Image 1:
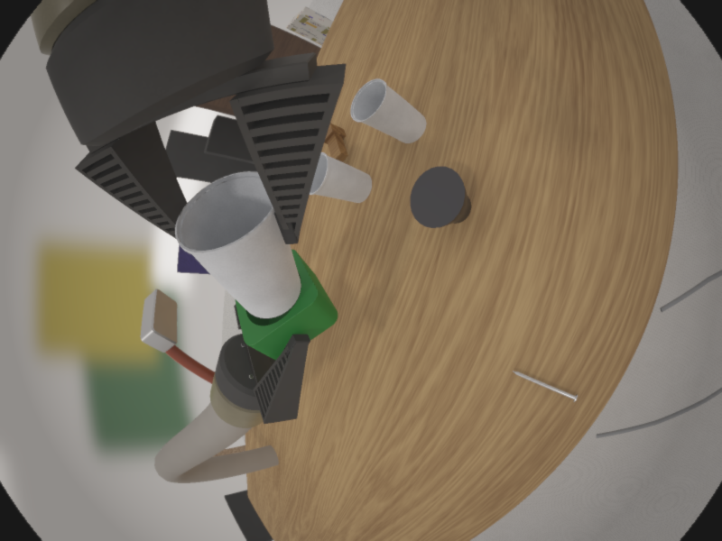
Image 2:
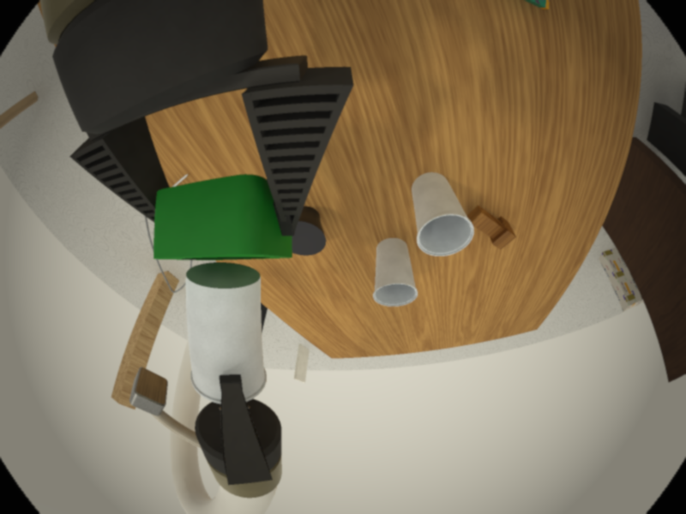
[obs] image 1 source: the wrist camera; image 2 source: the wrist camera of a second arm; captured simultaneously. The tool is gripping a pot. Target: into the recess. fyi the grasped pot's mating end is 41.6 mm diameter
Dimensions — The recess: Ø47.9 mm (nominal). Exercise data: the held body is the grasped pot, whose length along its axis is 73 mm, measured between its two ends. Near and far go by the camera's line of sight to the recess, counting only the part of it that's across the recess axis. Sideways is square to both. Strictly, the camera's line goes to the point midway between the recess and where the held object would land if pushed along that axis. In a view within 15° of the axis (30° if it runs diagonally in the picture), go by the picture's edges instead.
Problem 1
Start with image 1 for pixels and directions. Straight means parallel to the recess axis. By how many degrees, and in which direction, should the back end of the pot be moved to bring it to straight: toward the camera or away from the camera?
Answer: 15.6°, away from the camera

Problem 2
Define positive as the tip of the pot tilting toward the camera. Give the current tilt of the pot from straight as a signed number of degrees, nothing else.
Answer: -15.6

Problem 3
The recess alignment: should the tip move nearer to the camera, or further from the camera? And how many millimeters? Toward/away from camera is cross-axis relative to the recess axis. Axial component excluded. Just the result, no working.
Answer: 5 mm further

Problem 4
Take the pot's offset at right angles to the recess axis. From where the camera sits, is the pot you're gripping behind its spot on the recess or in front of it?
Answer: In front

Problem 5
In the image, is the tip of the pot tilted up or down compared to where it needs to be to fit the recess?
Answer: down

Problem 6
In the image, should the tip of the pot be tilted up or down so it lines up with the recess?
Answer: up

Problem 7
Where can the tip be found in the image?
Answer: (270, 289)

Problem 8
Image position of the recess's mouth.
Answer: (271, 294)

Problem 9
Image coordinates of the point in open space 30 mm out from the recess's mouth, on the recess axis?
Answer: (244, 269)

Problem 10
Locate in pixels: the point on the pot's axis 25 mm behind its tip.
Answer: (257, 267)

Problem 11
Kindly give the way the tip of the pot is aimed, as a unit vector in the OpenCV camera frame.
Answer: [0.02, 0.56, 0.83]

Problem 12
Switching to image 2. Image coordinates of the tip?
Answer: (223, 273)

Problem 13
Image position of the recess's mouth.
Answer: (225, 258)

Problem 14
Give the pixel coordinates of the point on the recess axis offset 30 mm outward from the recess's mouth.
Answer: (228, 315)

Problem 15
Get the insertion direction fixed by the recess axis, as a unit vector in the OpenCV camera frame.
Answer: [-0.03, -1.00, 0.02]

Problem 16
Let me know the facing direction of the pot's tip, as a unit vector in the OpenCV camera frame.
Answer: [0.16, -0.96, -0.23]

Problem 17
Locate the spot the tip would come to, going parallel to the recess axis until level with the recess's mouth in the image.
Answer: (222, 258)

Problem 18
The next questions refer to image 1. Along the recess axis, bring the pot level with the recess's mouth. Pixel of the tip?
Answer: (277, 295)

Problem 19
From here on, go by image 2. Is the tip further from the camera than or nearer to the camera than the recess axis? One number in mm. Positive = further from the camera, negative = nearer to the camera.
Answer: 5

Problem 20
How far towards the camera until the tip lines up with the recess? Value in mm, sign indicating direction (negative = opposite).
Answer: 5
